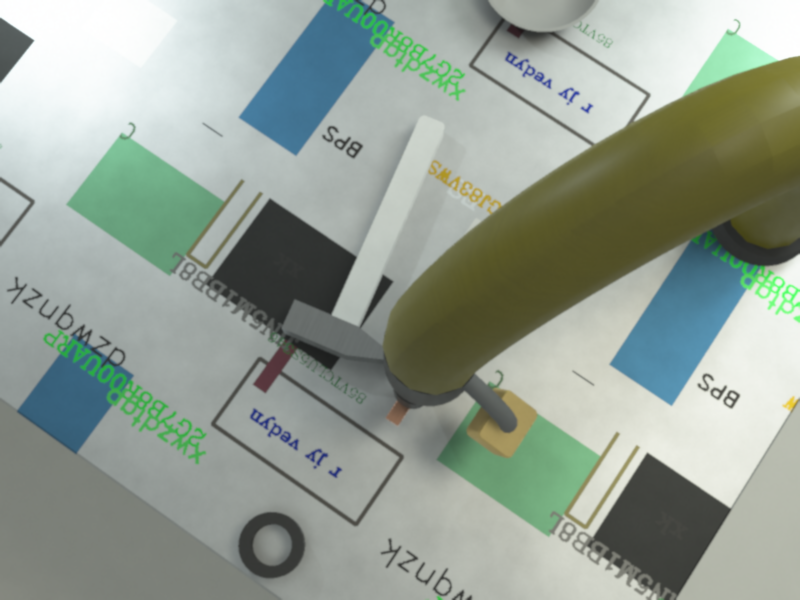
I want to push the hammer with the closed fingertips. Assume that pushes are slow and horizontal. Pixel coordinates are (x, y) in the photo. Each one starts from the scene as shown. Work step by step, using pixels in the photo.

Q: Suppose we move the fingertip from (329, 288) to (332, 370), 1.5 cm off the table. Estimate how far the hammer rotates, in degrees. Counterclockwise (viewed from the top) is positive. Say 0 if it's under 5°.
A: Center of mass: (340, 322)
Looking along the push, its line passes 0.8 cm right of the center of mass.
Pushing on the right turns it counterclockwise.
Answer: 33

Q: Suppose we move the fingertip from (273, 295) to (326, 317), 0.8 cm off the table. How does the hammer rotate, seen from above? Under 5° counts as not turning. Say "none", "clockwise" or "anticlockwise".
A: Center of mass: (340, 322)
The line of the push goes through the center of mass.
That leaves almost no lever to turn it.
Answer: none

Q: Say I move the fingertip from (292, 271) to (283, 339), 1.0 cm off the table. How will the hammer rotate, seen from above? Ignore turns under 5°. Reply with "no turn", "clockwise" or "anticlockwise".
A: Center of mass: (340, 322)
Looking along the push, its line passes 4.4 cm right of the center of mass.
Pushing on the right turns it counterclockwise.
Answer: anticlockwise

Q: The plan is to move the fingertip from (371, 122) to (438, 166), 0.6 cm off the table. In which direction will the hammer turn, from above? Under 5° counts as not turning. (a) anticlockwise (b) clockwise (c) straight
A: Center of mass: (340, 322)
Looking along the push, its line passes 15.7 cm left of the center of mass.
Pushing on the left turns it clockwise.
Answer: b

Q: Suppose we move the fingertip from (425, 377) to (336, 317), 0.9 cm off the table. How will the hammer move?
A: Center of mass: (340, 322)
Looking along the push, its line passes 0.2 cm right of the center of mass.
That leaves almost no lever to turn it.
Answer: It slides along with almost no turn.

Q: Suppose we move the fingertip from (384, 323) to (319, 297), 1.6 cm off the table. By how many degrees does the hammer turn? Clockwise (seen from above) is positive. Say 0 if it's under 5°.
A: Center of mass: (340, 322)
Looking along the push, its line passes 1.2 cm right of the center of mass.
Pushing on the right turns it counterclockwise.
Answer: -27

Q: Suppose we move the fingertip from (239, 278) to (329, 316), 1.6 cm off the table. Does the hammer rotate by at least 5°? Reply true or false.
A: Center of mass: (340, 322)
Looking along the push, its line passes 0.1 cm left of the center of mass.
That leaves almost no lever to turn it.
Answer: false

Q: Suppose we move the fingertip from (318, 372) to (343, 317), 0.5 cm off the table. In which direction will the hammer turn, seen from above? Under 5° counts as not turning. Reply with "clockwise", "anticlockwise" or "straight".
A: Center of mass: (340, 322)
Looking along the push, its line passes 0.1 cm left of the center of mass.
That leaves almost no lever to turn it.
Answer: straight
